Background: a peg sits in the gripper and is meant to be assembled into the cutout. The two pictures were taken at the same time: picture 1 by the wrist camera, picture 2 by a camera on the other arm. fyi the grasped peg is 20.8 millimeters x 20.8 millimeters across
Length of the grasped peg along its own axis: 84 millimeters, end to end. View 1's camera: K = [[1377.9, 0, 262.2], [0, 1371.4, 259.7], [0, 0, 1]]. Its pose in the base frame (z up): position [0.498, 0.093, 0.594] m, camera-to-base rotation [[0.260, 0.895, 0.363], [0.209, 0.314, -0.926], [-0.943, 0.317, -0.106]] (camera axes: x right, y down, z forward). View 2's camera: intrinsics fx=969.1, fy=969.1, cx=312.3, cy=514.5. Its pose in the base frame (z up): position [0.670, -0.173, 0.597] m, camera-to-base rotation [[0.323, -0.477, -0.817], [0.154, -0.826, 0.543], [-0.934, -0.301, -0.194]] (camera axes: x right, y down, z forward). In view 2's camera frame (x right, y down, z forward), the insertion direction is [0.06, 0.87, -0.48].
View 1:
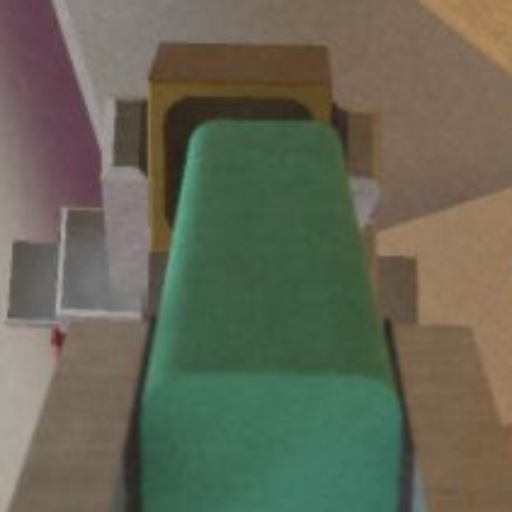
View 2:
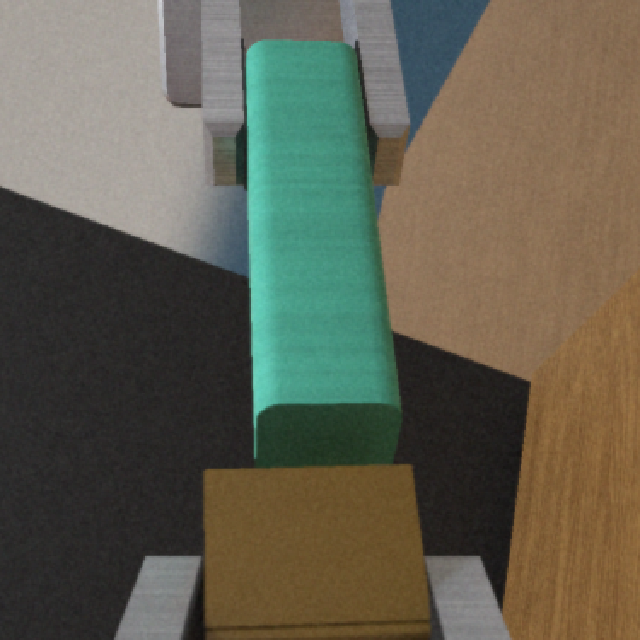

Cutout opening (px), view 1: [238, 169]
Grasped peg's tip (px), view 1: [265, 193]
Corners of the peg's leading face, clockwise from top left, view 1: [189, 119], [341, 120], [337, 263], [191, 262]
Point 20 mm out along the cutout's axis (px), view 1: [235, 217]
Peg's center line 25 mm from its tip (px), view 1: [266, 251]
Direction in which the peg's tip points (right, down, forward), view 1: [0.00, -0.33, 0.94]
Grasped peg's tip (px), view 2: [326, 447]
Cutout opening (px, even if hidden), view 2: [304, 516]
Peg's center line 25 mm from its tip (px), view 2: [316, 320]
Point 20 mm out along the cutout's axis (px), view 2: [296, 399]
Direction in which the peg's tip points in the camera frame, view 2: [0.05, 0.85, -0.53]
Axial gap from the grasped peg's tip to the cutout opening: 12 mm
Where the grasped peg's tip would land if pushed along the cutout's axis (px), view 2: [331, 517]
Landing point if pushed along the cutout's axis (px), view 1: [265, 166]
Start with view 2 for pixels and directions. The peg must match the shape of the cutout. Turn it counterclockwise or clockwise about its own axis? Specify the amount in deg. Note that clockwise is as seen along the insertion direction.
1° clockwise
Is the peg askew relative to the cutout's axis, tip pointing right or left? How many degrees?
0°
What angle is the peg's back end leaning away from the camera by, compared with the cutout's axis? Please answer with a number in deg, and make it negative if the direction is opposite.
3
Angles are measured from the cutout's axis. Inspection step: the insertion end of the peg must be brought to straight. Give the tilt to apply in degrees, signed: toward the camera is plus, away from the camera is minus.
-3°
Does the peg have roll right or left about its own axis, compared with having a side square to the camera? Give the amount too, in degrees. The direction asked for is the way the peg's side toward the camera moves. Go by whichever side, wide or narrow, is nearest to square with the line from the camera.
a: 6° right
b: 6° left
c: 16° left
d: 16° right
a
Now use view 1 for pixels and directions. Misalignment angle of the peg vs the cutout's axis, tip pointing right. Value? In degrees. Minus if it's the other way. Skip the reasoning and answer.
-1
